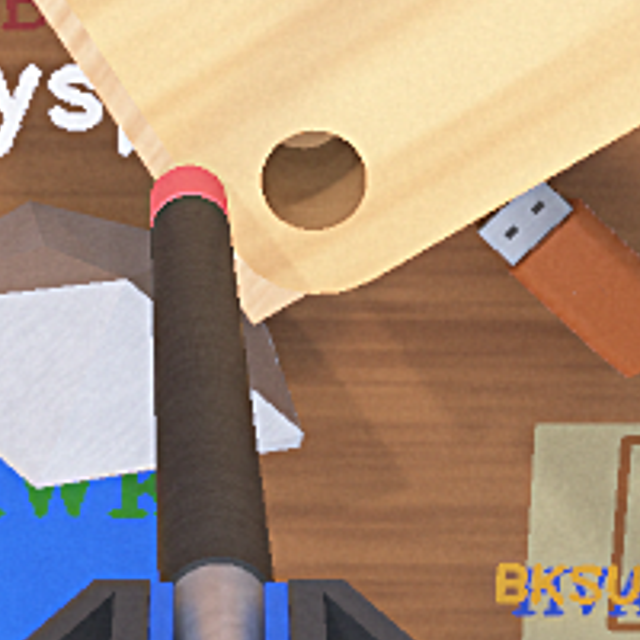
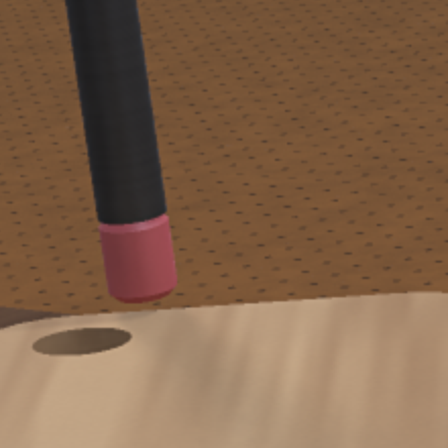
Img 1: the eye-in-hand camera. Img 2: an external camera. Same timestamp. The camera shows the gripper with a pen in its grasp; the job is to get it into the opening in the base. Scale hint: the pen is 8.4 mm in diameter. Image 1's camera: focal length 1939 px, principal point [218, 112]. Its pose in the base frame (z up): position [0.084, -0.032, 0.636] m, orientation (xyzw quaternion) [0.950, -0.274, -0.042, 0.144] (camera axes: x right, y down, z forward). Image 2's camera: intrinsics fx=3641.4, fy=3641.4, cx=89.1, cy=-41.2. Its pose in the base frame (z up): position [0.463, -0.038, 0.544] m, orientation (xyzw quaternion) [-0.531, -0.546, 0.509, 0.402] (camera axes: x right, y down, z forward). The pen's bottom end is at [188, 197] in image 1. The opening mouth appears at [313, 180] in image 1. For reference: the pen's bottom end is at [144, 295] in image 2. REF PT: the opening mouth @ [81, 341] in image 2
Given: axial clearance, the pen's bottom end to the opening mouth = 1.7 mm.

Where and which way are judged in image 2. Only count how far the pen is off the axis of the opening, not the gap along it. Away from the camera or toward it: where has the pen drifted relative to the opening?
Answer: Away from it
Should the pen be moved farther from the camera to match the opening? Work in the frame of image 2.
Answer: No
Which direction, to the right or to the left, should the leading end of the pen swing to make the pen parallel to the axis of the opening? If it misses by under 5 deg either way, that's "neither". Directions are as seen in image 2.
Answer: neither
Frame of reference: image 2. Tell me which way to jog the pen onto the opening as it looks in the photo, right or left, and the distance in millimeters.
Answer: Left, 7.9 millimeters
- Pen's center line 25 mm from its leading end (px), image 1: [194, 289]
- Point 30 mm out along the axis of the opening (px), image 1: [328, 284]
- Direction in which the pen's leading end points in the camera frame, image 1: [-0.04, -0.32, 0.95]
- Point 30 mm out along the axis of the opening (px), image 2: [55, 90]
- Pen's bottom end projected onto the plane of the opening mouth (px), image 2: [145, 309]
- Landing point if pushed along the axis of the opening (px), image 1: [188, 192]
